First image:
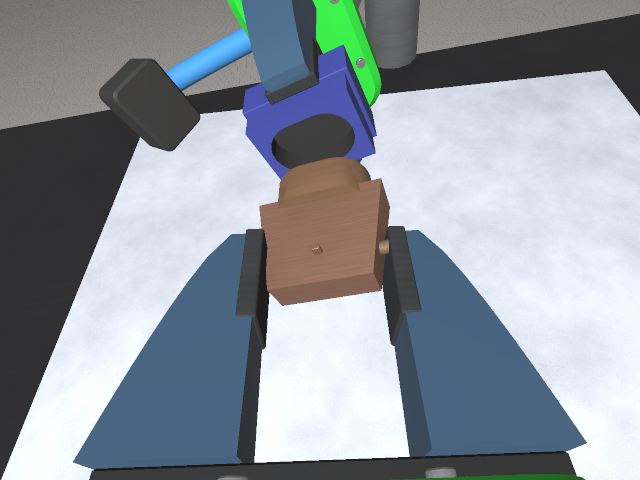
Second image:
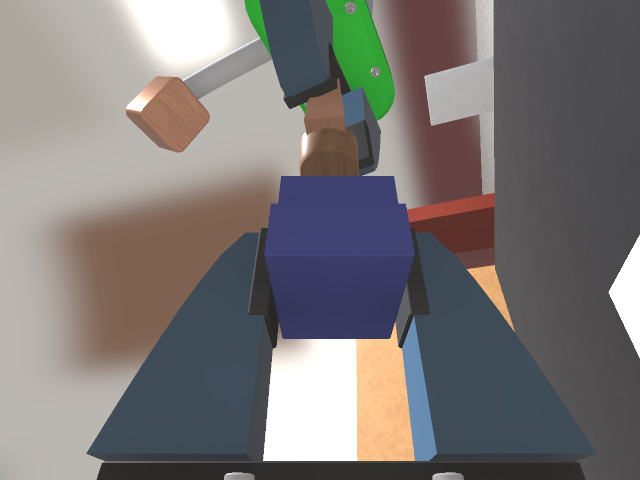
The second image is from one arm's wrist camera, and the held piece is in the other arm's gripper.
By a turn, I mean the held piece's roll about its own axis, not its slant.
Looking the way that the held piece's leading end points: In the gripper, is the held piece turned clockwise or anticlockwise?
Anticlockwise

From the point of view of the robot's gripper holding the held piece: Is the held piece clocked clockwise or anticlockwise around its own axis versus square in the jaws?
Anticlockwise
